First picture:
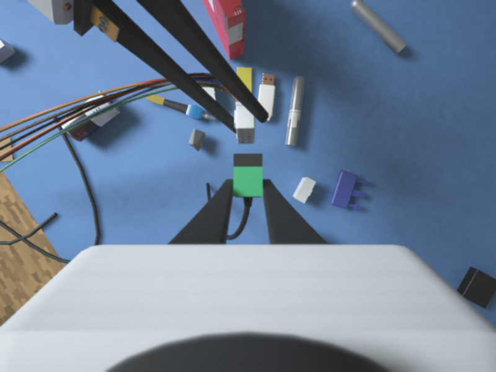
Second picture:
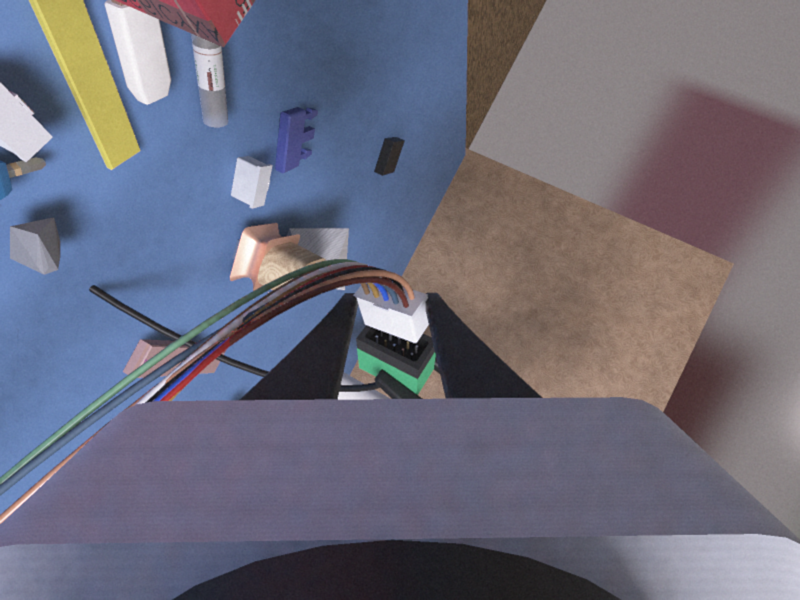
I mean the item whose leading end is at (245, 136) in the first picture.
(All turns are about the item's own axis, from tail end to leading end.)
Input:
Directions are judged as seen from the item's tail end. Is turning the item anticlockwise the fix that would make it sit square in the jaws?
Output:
Yes
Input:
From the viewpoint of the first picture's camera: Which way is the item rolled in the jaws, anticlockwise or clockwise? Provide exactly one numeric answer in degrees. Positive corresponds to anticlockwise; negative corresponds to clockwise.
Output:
+31
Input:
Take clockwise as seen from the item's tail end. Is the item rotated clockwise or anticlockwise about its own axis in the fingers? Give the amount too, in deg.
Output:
31° clockwise
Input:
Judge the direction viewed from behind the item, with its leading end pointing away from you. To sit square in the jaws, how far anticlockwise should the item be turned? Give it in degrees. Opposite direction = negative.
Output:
+31
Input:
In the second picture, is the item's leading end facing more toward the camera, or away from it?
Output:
Away
